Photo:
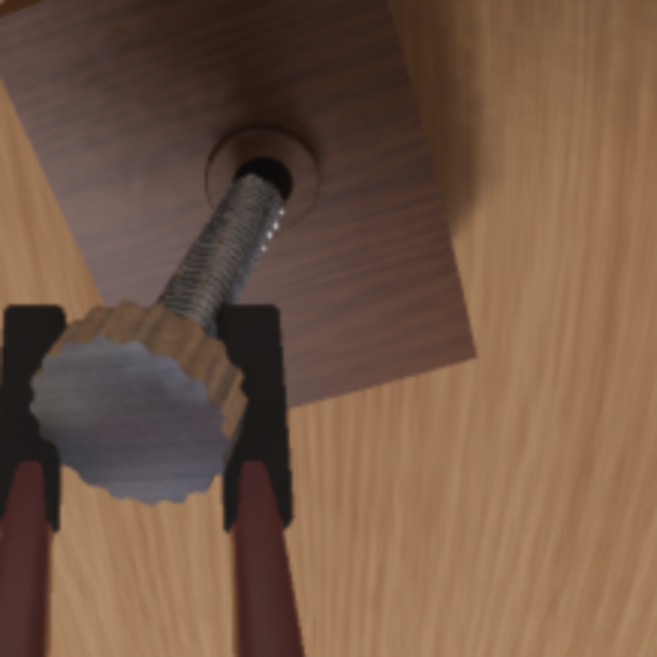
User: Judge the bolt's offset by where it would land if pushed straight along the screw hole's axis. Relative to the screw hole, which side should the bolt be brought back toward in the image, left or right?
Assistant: Right
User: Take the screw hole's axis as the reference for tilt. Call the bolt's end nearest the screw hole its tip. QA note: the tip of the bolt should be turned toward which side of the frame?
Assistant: Left
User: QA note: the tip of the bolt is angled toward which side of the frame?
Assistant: Right
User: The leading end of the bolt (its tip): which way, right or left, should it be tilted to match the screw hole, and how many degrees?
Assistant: Left, 14°
